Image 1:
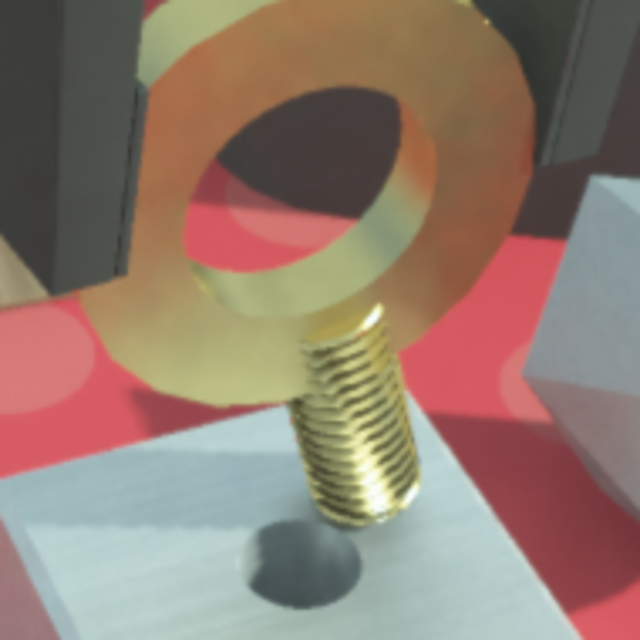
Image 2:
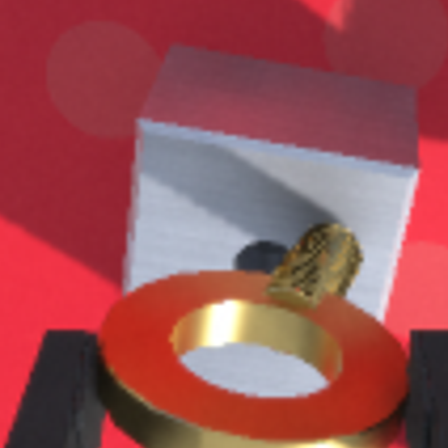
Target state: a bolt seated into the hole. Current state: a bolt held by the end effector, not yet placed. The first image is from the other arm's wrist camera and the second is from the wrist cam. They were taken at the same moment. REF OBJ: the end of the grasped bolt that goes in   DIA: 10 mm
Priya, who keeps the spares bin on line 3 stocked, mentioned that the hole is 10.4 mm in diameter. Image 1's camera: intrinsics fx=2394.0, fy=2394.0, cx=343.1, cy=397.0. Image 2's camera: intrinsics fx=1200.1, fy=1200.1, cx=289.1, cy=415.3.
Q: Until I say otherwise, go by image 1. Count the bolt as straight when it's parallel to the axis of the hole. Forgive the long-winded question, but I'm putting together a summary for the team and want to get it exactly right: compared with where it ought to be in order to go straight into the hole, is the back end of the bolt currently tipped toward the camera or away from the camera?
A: Toward

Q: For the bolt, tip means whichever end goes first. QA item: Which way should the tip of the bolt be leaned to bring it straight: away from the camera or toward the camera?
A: The tip should be leaned 6° toward the camera.

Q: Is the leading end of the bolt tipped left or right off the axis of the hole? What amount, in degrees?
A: Right, 13°

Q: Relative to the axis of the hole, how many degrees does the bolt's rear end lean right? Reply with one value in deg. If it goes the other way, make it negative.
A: -13

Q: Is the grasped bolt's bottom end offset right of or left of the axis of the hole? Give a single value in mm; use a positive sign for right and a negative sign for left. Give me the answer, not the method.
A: 4.9

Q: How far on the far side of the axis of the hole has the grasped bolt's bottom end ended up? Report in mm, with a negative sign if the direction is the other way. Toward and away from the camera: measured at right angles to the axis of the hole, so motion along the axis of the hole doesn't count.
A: 9.0
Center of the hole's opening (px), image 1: (299, 563)
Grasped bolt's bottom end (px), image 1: (366, 483)
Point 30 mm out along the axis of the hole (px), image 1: (321, 282)
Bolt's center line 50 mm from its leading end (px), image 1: (257, 18)
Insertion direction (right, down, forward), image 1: [-0.07, 0.75, 0.66]
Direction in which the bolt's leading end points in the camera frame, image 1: [0.16, 0.68, 0.72]
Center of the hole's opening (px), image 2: (266, 272)
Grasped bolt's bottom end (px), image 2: (330, 253)
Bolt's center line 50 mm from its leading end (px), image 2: (209, 436)
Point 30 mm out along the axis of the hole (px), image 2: (247, 388)
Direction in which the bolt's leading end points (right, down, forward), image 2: [0.29, -0.51, 0.81]
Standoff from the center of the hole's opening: 1.2 mm
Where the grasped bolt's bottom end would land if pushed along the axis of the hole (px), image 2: (330, 249)
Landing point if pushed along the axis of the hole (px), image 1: (365, 494)
